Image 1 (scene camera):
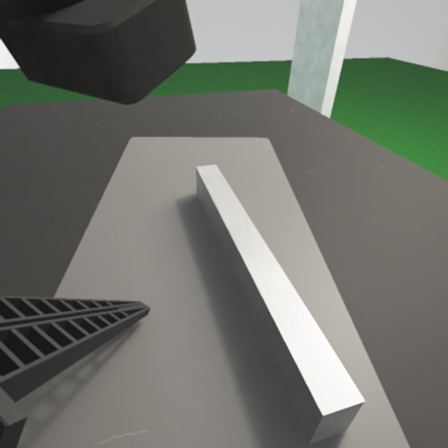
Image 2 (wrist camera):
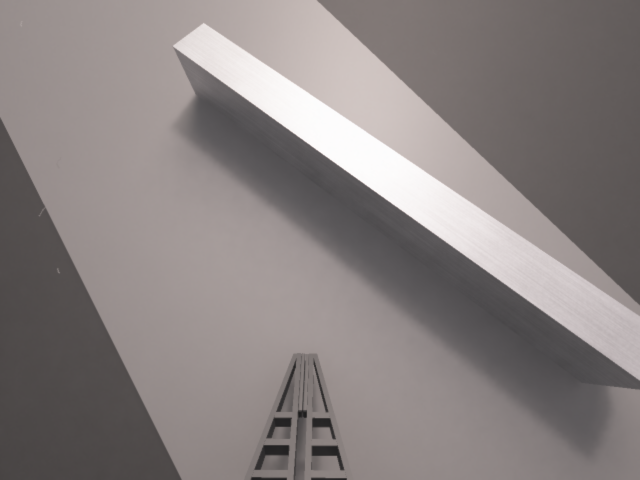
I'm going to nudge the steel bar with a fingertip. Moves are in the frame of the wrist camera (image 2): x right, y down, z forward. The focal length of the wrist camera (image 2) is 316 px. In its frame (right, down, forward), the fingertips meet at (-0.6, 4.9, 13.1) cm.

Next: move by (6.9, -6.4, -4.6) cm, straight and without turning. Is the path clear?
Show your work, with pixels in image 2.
Path of the gripper's tip: (305, 357) to (554, 181)
Height above the table: 0.7 cm to 7.2 cm
Nothing is in the way.
Answer: Yes.

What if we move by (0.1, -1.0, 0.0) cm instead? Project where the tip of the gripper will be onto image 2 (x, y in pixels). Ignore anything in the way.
(306, 333)

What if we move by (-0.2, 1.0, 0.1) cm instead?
(300, 381)
